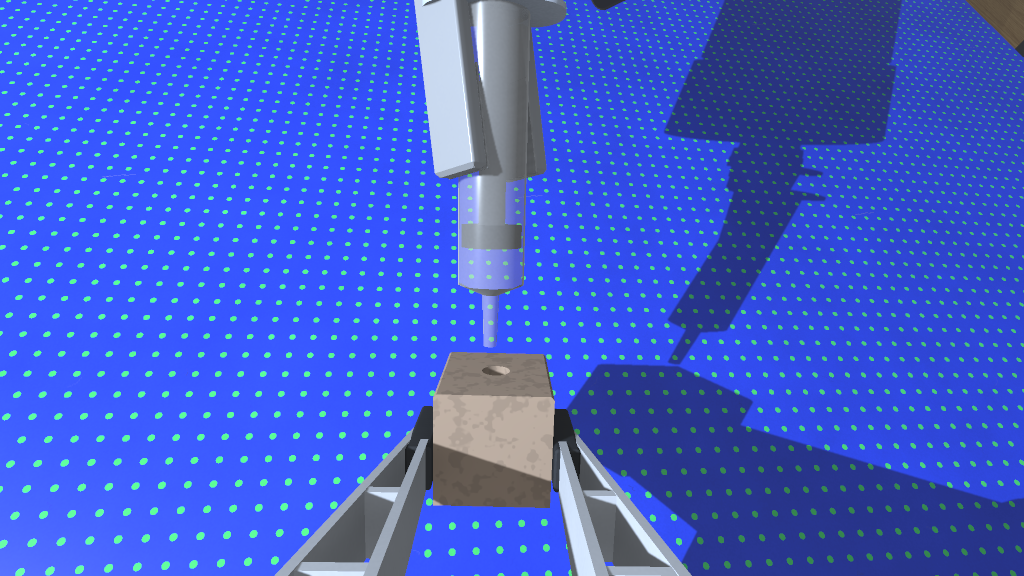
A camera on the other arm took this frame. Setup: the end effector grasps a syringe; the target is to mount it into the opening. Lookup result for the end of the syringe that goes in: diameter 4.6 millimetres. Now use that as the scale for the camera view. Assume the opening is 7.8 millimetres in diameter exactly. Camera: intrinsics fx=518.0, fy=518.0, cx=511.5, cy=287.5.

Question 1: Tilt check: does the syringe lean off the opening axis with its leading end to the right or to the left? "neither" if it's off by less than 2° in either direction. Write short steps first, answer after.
Leading end at (490, 345)
50 mm back along its center line: (492, 163)
If it were straight, that would be at (493, 163)
The difference has a component of 1.2 px to the left
At about 3.77 px/mm, that's 1.2 / 3.77 = 0.3 mm
Its rear end leans asin(0.3 / 50) = 0° that way
Answer: neither
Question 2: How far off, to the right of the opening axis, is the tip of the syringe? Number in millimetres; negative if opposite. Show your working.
Leading end at (490, 345), opening at (496, 370)
Gap along the axis ≈ 6.7 mm
Pushed straight in, it lands at (489, 368)
Its miss has a component of 6.5 px to the left
Scale that way ≈ 3.54 px/mm
Offset = 6.5 / 3.54 = 1.8 mm
Answer: -1.8
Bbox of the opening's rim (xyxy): [482, 366, 509, 375]
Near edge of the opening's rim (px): (496, 375)
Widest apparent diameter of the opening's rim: 28 px
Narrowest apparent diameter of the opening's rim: 9 px
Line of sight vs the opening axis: 70°
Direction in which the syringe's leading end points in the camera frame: [-0.02, 0.99, 0.16]
